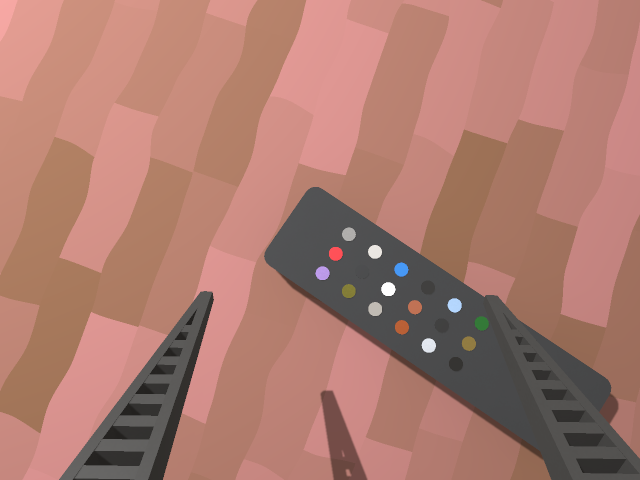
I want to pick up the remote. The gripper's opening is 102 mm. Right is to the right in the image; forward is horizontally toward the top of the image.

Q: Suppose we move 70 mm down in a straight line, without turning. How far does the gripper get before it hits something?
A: About 58 mm
